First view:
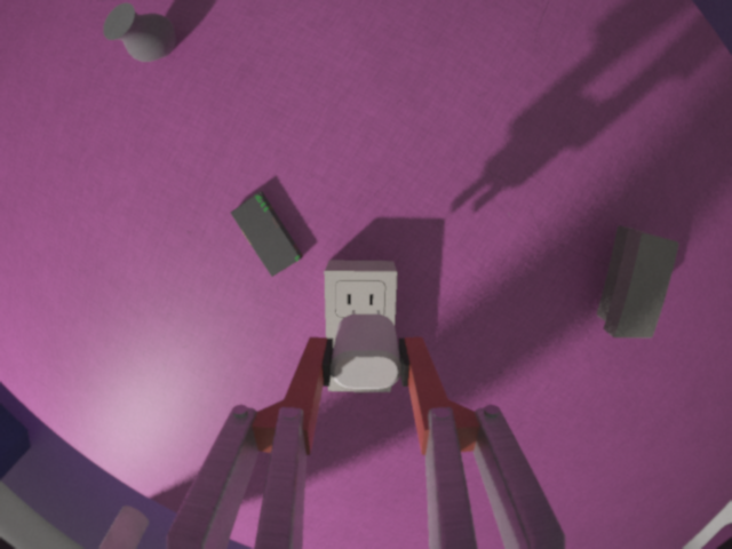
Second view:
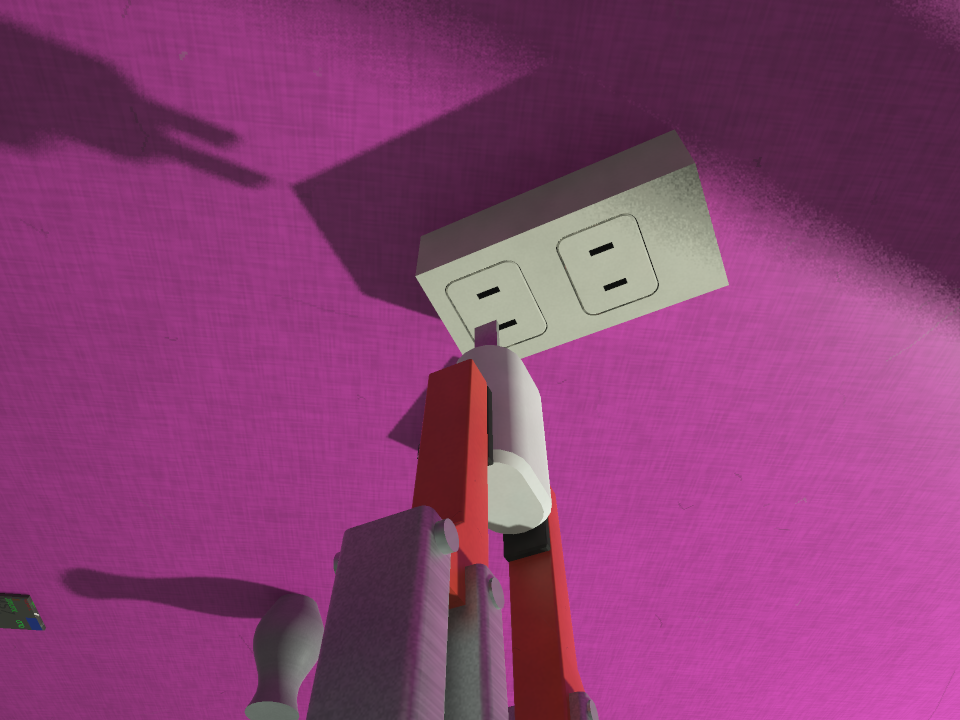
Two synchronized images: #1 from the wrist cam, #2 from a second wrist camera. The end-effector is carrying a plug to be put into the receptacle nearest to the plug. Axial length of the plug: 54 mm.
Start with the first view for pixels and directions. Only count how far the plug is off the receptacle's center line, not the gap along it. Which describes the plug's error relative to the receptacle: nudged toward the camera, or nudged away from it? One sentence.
It's nudged away from the camera.

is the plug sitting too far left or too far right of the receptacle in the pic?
too far right

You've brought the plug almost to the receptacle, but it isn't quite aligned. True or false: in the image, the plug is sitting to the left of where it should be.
False
